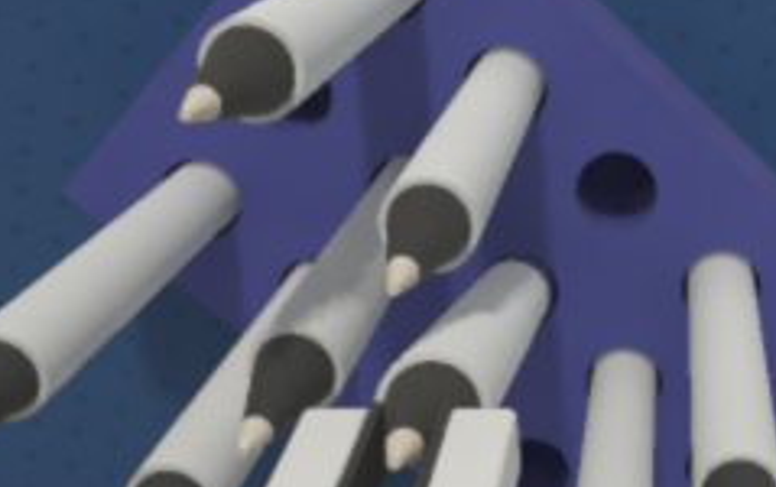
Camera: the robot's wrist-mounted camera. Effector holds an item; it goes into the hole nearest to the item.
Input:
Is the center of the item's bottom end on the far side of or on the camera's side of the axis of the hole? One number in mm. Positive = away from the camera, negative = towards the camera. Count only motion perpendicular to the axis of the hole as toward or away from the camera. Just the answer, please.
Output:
-3
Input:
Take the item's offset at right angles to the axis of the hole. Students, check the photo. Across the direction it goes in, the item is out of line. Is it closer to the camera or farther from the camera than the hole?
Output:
Closer
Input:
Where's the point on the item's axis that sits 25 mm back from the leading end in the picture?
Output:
(506,305)
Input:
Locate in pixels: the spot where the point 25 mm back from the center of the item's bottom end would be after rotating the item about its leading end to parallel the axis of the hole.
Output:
(504,336)
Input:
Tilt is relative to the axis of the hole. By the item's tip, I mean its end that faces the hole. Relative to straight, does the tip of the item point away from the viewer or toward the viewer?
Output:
away
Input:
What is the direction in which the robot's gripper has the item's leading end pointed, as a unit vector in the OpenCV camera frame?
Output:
[-0.04, -0.22, 0.98]
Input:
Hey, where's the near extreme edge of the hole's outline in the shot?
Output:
(530,256)
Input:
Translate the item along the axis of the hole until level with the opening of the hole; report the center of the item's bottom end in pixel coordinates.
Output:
(522,277)
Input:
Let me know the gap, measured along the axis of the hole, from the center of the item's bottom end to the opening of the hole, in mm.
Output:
6
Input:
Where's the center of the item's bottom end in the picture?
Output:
(519,287)
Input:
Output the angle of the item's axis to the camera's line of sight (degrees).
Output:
8
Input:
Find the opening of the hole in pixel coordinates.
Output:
(519,292)
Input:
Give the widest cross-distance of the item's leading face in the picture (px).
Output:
56
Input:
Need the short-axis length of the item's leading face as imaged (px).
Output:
55
